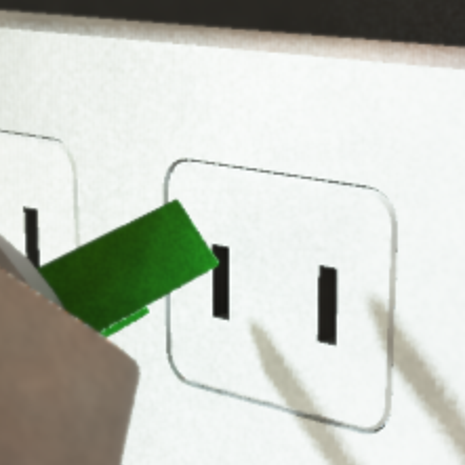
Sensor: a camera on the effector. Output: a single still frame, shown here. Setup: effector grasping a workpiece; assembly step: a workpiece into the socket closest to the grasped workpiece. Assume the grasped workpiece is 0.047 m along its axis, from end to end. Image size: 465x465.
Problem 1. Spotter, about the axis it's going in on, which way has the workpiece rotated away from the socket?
Counterclockwise
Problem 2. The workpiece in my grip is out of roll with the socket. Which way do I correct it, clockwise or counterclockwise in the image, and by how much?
Clockwise, by 32°.
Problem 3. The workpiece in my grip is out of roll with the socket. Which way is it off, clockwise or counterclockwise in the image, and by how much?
Counterclockwise, by 32°.
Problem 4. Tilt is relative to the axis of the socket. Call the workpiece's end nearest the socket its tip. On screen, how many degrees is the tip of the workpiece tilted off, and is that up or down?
14°, up
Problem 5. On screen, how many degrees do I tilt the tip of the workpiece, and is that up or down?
14°, down
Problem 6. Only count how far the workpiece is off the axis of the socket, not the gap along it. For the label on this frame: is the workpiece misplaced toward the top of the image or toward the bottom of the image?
Top
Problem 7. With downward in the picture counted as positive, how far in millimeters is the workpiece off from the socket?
-4.9 mm
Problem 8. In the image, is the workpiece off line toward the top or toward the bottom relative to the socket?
Toward the top
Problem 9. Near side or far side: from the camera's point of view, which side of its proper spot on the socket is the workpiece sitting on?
Far side
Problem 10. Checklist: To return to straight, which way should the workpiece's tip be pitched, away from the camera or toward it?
The tip should be pitched 8° away from the camera.
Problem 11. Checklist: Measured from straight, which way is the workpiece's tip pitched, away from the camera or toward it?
The tip is pitched 8° toward the camera.
